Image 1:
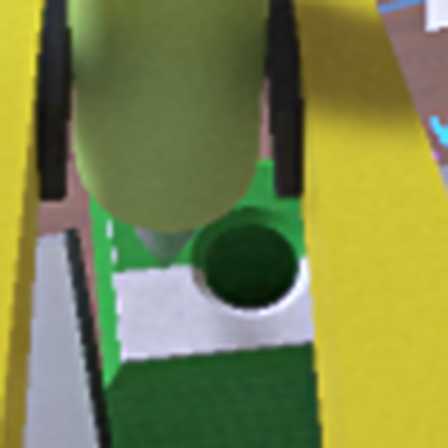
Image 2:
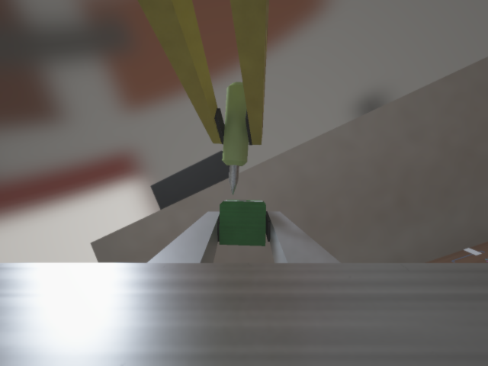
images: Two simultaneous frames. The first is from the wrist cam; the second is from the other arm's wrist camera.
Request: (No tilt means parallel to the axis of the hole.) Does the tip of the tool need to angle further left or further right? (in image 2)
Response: Further right

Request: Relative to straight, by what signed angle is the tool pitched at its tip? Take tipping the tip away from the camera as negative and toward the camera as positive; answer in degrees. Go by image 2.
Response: -3°

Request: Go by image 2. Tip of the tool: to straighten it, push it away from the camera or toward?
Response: Toward

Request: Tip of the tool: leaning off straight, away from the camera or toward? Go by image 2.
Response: Away

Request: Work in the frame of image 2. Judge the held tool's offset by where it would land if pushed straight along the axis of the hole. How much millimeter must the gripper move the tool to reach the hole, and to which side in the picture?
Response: 6.4 mm to the right

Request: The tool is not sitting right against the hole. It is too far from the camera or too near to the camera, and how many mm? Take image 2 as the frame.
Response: Too near to the camera, by 0.8 mm.

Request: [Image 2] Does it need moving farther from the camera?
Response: Yes.

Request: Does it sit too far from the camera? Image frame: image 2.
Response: No.
